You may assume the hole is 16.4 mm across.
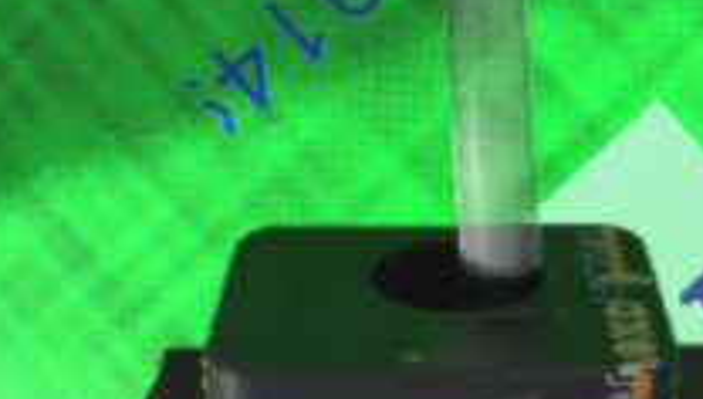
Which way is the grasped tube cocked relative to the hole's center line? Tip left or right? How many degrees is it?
4° right
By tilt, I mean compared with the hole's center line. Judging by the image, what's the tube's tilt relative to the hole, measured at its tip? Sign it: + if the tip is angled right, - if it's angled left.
4°
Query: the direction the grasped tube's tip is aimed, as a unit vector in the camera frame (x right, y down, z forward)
[0.07, 0.97, 0.23]
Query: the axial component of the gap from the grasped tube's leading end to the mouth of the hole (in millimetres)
3
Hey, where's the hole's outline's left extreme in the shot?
(370, 274)
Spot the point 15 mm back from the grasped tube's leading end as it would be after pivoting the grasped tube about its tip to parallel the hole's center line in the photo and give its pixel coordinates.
(503, 105)
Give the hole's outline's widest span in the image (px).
173
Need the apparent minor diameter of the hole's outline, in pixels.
72
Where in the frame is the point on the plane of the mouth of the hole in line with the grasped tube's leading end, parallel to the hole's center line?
(501, 289)
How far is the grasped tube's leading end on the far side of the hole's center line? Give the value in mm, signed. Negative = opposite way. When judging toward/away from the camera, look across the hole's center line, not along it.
-3
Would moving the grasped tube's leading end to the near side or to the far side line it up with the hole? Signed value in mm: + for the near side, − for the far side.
-3
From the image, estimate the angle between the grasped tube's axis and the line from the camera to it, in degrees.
66
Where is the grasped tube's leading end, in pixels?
(501, 260)
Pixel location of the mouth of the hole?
(457, 275)
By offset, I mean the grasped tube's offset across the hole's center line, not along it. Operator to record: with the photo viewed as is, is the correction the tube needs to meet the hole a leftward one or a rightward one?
Leftward
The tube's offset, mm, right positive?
4 mm
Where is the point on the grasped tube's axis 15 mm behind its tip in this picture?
(491, 105)
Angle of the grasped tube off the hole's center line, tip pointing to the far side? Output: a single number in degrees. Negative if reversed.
0
